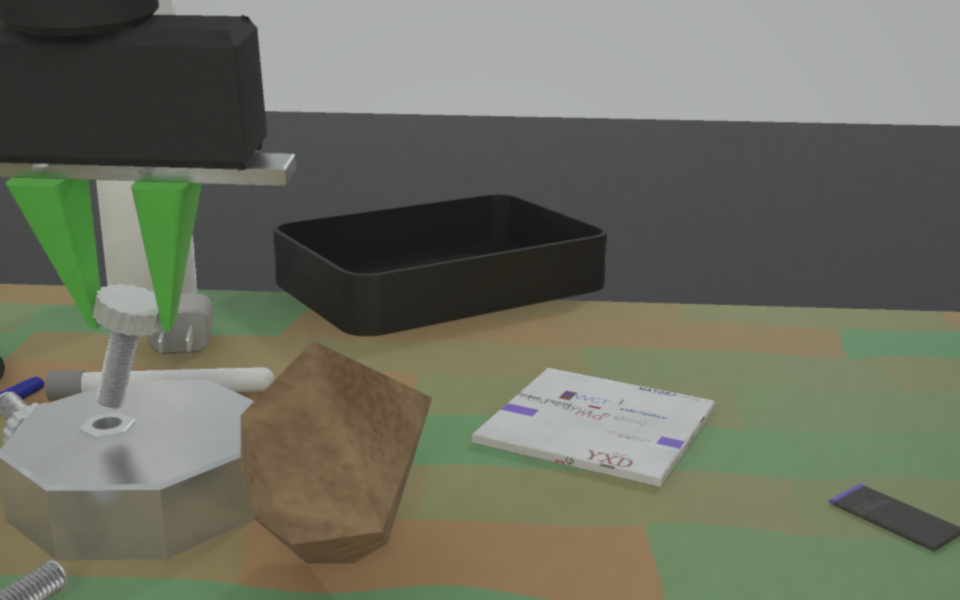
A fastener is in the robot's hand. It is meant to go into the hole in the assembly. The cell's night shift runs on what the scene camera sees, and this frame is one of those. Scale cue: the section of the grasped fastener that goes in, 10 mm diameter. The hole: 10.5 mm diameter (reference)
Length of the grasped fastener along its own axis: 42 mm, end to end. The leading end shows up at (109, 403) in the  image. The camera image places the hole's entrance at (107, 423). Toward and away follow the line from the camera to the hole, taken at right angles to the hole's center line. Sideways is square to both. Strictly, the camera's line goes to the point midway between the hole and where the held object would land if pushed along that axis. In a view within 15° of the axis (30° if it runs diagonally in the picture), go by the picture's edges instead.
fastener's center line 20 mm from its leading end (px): (119, 355)
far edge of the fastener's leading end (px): (108, 396)
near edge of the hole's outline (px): (107, 429)
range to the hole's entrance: 41.8 cm
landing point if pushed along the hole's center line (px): (111, 424)
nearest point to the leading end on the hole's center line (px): (104, 402)

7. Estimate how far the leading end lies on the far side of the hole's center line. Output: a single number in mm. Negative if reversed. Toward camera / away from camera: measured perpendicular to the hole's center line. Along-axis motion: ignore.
-1.3

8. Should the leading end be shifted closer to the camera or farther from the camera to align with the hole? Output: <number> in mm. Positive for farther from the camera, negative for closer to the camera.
+1.3

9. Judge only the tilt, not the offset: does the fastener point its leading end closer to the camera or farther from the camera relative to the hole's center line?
farther

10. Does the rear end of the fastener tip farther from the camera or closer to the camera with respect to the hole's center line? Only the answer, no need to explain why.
closer

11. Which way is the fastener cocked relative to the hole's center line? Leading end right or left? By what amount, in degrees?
16° left

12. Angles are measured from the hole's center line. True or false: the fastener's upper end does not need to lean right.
true
